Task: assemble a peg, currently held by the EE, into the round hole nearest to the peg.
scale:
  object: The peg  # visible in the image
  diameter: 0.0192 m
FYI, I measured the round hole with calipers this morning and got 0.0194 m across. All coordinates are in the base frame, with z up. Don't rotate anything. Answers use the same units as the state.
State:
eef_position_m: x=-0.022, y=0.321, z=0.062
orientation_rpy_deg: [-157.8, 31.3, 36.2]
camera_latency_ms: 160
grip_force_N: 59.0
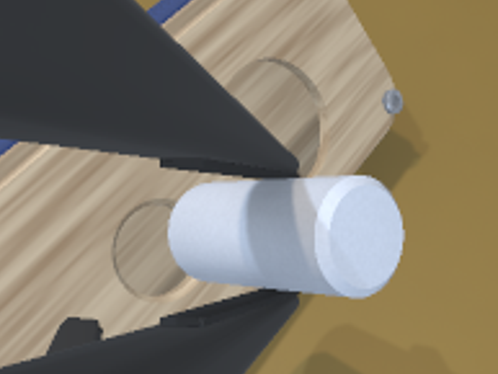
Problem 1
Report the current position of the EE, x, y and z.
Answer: x=-0.022, y=0.321, z=0.062

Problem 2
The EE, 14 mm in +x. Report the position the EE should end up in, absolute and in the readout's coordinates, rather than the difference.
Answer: x=-0.008, y=0.321, z=0.062
